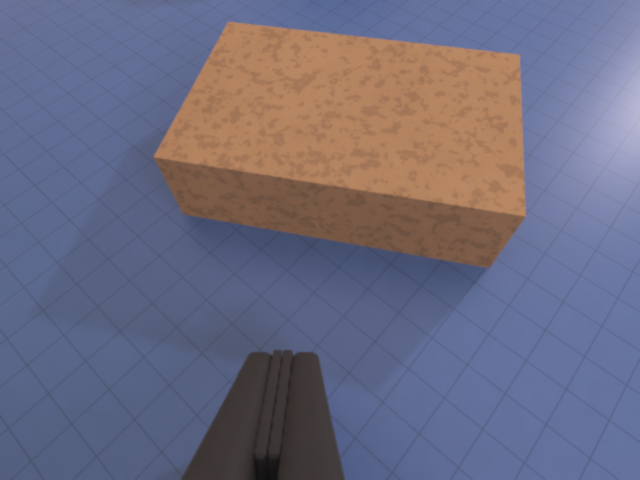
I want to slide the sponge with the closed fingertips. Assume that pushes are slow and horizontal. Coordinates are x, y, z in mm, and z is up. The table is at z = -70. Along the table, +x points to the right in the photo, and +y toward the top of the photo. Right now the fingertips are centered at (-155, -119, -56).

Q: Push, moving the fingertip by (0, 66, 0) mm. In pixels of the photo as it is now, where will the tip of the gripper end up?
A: (294, 154)

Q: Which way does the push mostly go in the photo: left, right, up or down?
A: up

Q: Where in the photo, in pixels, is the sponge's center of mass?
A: (349, 135)

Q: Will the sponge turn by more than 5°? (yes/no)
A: yes
